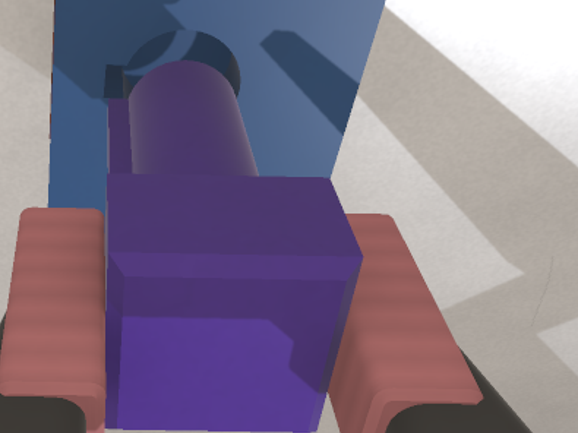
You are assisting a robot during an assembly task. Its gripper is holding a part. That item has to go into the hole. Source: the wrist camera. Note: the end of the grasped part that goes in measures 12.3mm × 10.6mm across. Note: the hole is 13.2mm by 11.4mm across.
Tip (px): (181, 113)
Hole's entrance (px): (181, 86)
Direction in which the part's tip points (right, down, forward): [0.01, -0.62, 0.79]
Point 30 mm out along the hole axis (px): (214, 295)
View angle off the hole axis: 29°
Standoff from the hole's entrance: 3 mm
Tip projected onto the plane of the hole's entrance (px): (179, 99)

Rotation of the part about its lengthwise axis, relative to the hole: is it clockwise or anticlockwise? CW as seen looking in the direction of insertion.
Anticlockwise

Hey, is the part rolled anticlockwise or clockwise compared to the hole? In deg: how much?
3° anticlockwise

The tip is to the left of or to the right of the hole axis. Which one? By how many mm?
0 mm

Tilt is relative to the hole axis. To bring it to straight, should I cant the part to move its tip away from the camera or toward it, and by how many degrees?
Tip toward the camera, 4°

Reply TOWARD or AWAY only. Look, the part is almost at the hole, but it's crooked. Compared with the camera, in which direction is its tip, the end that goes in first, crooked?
AWAY

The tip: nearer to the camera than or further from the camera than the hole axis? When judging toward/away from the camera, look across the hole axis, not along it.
Further

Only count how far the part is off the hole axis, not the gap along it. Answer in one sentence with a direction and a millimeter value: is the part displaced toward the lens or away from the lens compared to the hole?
It is displaced 1 mm away from the lens.
